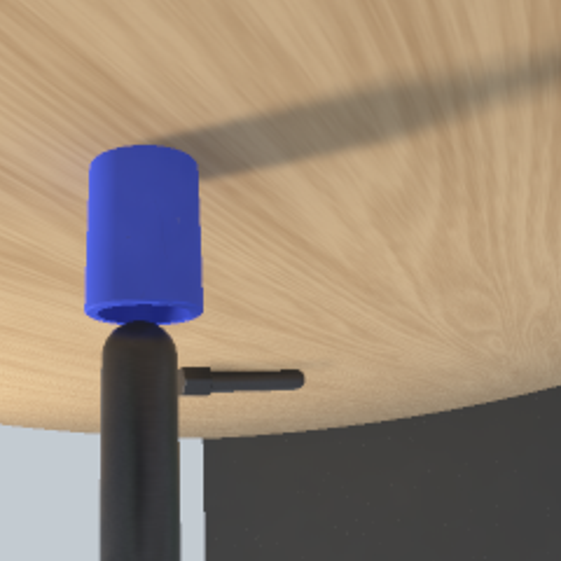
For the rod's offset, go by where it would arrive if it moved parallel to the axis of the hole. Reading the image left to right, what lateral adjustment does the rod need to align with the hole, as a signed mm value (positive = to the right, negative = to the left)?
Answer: +0.8 mm

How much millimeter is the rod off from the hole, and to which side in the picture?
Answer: 0.8 mm to the left

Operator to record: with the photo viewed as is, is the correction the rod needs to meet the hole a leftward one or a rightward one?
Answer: Rightward
